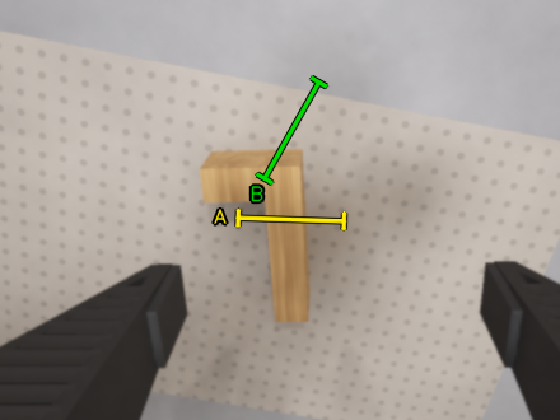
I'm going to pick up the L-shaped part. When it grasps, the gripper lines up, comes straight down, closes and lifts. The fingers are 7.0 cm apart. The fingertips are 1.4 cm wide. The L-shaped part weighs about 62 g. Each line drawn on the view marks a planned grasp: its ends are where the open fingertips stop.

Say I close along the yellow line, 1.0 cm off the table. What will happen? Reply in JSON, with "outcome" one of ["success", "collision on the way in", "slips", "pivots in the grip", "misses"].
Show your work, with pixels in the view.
Open fingertips: [238, 217] and [344, 221]
Way in: clear.
The fingers overlap it by 2.1 cm from their tips.
Width at the pads: 2.2 cm
Once gripped, the pads press on it head-on.
Weight: about 62 g
Center of mass: [276, 221], 0.7 cm horizontally from the middle of where it's gripped
The pads can hold that.
Answer: {"outcome": "success"}
